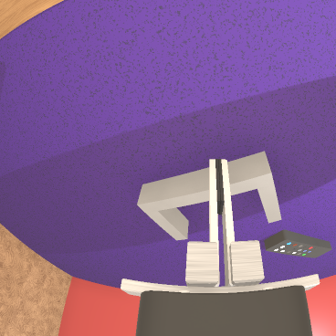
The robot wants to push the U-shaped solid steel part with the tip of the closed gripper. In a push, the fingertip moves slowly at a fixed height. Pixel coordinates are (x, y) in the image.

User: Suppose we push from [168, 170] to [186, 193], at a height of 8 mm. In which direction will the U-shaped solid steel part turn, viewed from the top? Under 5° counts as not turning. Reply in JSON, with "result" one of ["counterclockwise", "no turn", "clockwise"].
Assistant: {"result": "counterclockwise"}
